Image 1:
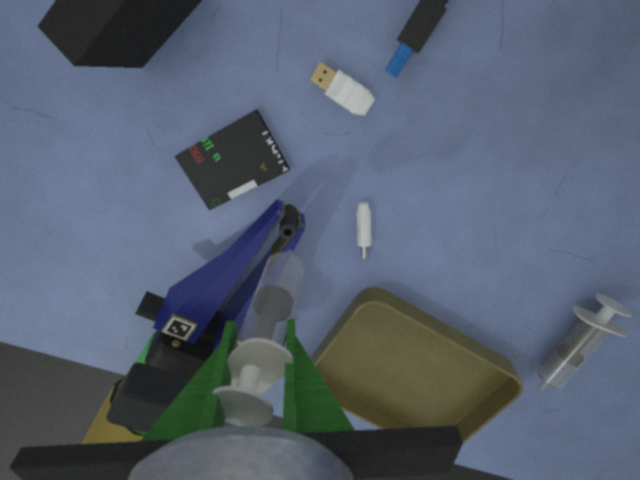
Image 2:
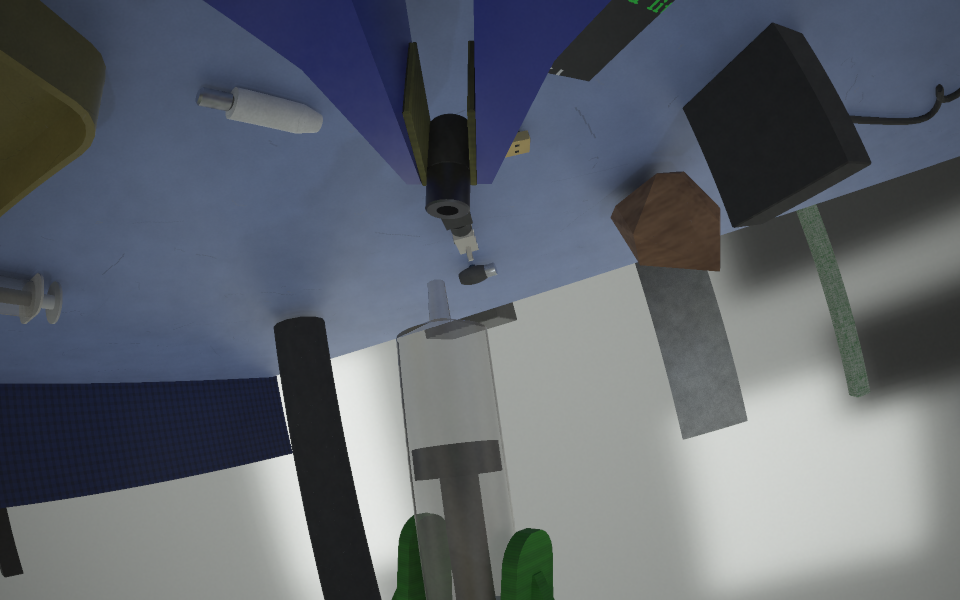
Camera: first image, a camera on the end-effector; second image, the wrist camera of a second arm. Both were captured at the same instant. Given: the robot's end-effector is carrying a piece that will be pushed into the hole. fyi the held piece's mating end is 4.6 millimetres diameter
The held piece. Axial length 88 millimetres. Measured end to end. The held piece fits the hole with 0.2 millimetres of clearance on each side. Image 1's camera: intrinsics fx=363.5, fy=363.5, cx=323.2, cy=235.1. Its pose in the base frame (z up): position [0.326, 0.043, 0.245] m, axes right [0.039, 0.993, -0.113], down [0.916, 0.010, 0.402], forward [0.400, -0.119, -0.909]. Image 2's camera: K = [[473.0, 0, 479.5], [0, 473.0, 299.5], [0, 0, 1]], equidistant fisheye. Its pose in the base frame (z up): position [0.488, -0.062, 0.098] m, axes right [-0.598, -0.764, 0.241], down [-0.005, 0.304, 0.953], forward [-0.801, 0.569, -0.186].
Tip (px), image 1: (289,252)
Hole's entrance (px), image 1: (287,232)
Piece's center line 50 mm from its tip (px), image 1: (266,324)
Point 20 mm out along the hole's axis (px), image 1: (286,253)
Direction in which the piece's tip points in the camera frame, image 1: [0.12, -0.57, 0.81]
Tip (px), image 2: (436,283)
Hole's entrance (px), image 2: (447,210)
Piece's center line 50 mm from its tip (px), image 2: (464,521)
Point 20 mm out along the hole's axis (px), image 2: (445,295)
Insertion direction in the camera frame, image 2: [0.00, -0.97, 0.25]
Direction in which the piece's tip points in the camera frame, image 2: [-0.13, -0.93, 0.35]
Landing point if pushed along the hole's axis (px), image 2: (438,210)
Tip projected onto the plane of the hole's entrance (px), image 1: (290,234)
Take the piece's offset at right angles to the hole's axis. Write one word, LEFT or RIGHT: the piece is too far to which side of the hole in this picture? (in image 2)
LEFT
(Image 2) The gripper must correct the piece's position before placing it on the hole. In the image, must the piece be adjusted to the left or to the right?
To the right
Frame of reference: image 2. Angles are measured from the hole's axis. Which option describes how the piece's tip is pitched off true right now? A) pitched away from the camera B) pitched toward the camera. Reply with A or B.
A
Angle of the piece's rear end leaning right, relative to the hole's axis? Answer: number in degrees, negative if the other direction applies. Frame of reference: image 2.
7
